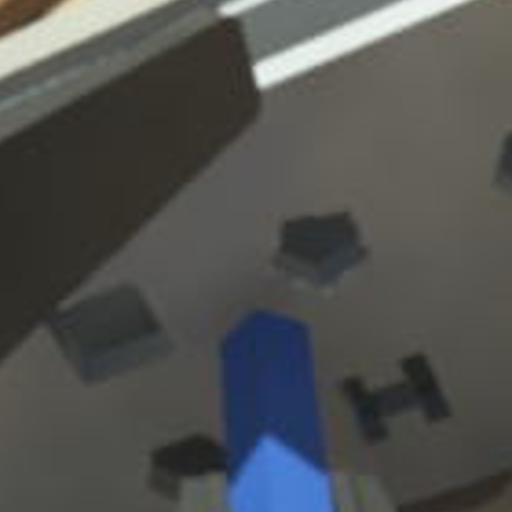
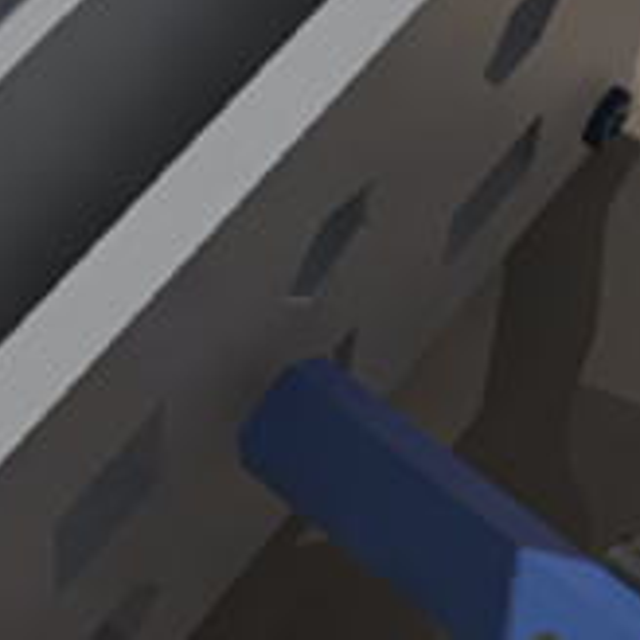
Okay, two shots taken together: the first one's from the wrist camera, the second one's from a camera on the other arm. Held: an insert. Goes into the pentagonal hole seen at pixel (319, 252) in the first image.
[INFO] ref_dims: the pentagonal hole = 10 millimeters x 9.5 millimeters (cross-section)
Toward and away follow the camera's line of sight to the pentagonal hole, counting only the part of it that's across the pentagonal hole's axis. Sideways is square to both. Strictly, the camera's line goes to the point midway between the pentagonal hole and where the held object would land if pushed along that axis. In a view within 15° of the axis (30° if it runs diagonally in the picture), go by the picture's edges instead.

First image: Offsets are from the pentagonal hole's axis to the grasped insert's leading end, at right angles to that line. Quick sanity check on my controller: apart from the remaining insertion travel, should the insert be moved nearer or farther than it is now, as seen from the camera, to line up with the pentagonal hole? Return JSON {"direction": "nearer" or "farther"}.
{"direction": "nearer"}
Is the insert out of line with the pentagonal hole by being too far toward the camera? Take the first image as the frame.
No
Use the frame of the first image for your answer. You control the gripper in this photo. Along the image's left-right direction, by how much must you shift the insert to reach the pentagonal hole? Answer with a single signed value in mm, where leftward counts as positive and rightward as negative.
-7 mm
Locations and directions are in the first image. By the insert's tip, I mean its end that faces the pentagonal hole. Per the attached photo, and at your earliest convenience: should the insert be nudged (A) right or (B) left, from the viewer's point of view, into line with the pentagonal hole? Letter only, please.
A
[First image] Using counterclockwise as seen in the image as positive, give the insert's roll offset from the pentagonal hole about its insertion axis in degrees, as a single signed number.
-26
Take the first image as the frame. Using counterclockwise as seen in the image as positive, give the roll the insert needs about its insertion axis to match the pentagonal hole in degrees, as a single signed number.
26
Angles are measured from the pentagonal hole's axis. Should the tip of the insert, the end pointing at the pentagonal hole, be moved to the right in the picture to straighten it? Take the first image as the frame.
No
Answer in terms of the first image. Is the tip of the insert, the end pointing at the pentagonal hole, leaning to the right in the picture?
Yes
